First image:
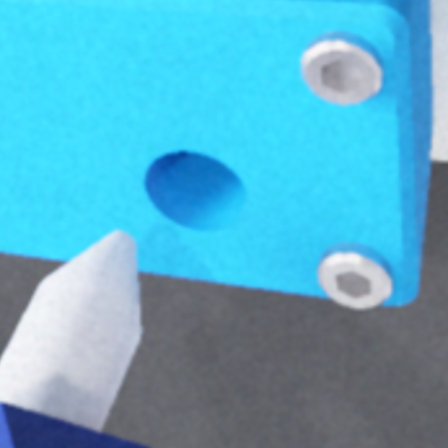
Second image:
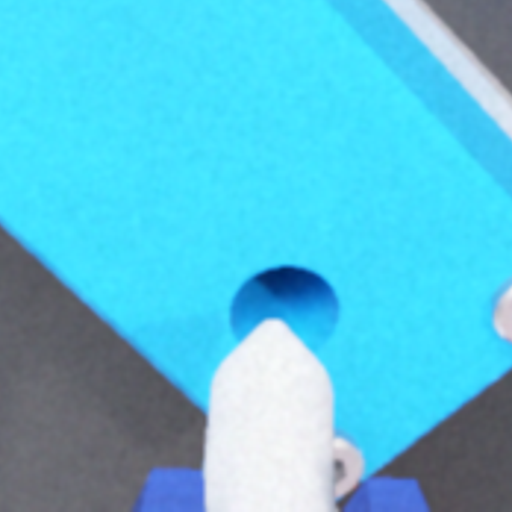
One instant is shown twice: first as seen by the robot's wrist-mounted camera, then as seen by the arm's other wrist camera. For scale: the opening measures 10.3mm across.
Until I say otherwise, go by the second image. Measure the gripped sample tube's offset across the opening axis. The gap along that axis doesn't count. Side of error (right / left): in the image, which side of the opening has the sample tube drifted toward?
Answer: Left
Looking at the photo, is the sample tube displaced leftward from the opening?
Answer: Yes
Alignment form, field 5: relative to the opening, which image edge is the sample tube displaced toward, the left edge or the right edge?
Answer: Left edge
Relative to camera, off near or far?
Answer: Near
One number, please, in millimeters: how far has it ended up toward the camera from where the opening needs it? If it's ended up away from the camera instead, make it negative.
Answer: +5 mm
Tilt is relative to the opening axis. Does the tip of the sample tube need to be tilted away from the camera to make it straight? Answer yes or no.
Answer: no
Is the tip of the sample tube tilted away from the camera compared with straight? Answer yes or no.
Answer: yes
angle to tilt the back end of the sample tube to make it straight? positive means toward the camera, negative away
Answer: -4°
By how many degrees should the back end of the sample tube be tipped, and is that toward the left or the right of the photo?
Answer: 5°, toward the right.
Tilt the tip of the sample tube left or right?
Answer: Left
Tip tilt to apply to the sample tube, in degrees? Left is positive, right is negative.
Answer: +5°
